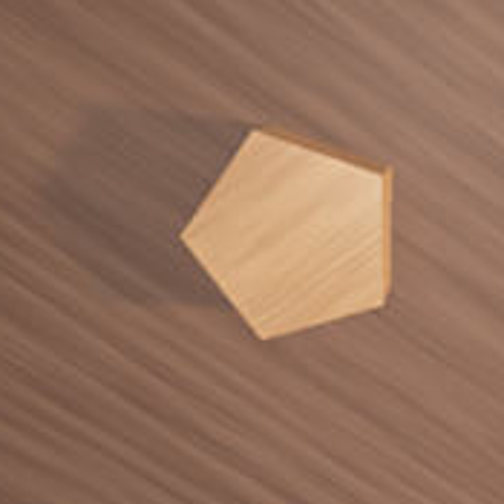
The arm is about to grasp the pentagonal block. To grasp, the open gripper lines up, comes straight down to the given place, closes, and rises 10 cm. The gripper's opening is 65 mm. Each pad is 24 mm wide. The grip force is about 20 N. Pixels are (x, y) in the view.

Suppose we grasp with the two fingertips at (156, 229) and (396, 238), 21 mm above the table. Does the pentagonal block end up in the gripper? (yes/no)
yes
